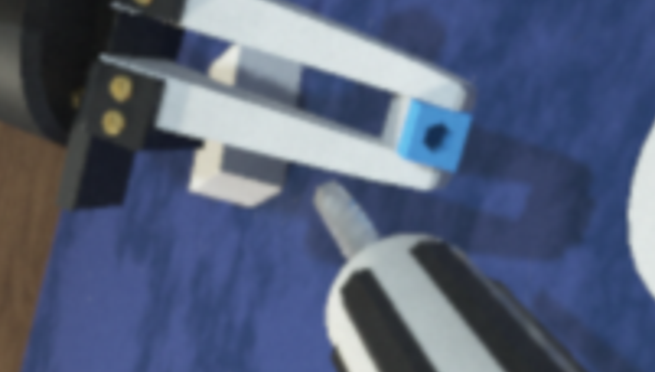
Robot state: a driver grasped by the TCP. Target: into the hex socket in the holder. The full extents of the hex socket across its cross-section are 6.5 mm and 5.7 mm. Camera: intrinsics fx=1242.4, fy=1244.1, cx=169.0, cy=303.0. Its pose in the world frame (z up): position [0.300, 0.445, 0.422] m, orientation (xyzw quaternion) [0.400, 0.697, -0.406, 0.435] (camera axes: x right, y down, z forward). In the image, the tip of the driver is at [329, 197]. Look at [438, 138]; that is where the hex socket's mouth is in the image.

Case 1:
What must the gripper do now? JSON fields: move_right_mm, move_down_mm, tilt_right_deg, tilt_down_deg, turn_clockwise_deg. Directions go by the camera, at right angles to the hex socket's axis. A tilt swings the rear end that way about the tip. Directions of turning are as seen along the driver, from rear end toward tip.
{"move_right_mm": 23.1, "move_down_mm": -8.5, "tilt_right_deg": 0, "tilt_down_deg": 0, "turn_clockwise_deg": 0}

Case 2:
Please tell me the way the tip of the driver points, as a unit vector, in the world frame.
[0.00, -0.98, -0.18]

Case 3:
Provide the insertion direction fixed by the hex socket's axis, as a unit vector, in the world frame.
[0.00, -0.98, -0.18]

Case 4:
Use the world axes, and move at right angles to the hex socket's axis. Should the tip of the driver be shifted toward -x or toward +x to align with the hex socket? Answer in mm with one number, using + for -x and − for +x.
15.1

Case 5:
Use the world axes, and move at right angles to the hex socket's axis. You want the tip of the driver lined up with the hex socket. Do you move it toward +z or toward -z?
-z
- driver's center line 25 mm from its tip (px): [352, 230]
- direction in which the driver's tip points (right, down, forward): [-0.03, -0.31, 0.95]
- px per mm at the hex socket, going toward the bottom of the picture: 5.1
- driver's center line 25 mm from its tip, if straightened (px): [352, 230]
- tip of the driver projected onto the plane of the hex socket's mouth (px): [319, 181]
